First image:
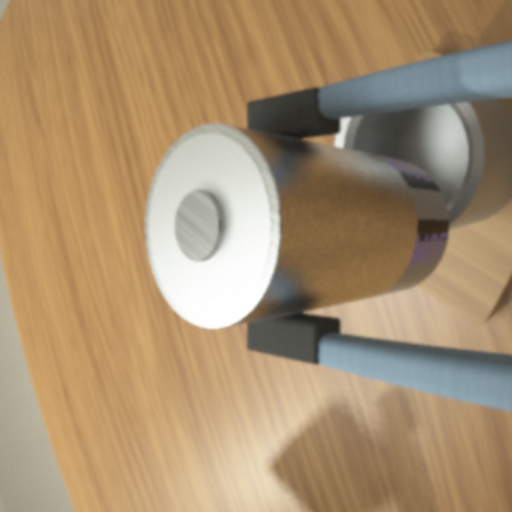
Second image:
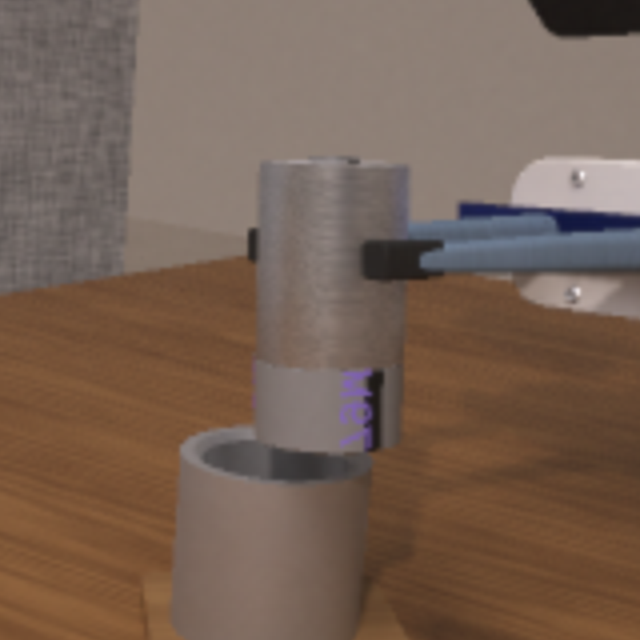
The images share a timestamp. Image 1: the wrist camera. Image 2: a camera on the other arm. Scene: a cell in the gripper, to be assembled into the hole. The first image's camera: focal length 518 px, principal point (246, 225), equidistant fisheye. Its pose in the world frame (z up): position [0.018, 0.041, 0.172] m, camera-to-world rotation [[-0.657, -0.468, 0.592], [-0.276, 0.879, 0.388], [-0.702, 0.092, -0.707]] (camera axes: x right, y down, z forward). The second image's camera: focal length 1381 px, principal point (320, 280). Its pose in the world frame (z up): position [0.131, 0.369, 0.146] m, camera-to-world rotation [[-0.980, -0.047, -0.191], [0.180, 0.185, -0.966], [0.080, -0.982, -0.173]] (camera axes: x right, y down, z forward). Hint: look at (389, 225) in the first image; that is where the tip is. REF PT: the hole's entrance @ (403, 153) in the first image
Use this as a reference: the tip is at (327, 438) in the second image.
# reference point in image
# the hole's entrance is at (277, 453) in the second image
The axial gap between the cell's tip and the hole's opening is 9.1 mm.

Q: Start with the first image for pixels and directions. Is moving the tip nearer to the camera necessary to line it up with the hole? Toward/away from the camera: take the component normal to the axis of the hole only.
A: Yes
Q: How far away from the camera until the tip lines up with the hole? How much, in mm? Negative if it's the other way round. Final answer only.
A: -1
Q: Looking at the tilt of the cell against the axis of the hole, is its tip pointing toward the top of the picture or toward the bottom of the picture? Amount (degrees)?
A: 5° down
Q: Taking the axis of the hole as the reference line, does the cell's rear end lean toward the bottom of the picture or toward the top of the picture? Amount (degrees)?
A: 5° up
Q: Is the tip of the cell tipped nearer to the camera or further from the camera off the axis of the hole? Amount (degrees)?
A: 0°
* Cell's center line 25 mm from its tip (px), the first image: (332, 225)
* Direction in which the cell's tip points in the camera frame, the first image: [0.70, 0.00, 0.71]
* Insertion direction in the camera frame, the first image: [0.70, -0.09, 0.71]
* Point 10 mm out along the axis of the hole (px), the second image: (280, 412)
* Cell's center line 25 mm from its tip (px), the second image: (330, 326)
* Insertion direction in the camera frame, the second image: [-0.08, 0.98, 0.17]
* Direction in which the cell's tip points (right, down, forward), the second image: [-0.03, 0.99, 0.10]
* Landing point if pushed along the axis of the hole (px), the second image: (324, 477)
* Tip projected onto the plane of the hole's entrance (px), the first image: (405, 222)
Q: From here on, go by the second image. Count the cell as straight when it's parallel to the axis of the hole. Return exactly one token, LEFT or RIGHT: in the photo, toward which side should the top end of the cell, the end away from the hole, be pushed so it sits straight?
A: RIGHT
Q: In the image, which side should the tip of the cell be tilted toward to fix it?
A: Left
